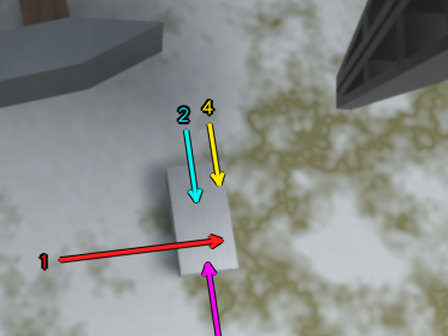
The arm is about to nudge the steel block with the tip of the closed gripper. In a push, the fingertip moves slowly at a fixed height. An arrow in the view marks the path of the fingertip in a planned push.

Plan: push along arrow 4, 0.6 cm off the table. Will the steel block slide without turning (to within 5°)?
No
